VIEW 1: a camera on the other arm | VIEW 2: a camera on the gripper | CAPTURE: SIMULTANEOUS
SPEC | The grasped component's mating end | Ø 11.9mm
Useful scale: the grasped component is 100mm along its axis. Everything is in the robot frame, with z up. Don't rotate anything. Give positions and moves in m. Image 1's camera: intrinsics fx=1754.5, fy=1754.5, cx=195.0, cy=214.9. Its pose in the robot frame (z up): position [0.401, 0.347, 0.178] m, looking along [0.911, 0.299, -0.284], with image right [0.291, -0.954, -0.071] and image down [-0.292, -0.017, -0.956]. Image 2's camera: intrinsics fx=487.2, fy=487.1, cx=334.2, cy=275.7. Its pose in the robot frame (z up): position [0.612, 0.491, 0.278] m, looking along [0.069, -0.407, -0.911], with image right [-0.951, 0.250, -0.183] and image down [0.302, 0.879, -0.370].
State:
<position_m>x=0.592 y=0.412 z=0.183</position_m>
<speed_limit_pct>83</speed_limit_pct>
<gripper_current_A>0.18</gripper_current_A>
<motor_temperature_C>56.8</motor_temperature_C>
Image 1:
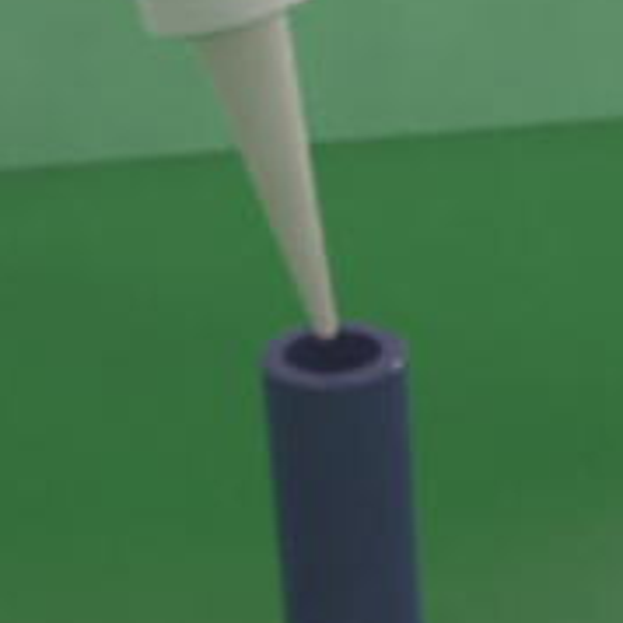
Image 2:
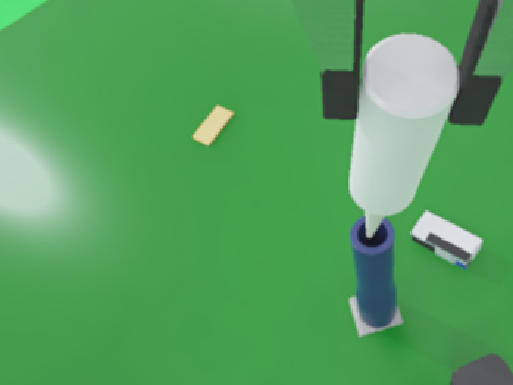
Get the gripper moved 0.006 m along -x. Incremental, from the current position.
x=-0.006 y=0.000 z=0.000

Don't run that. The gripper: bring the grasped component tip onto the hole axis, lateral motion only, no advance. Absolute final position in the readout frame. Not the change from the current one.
x=0.591 y=0.411 z=0.183
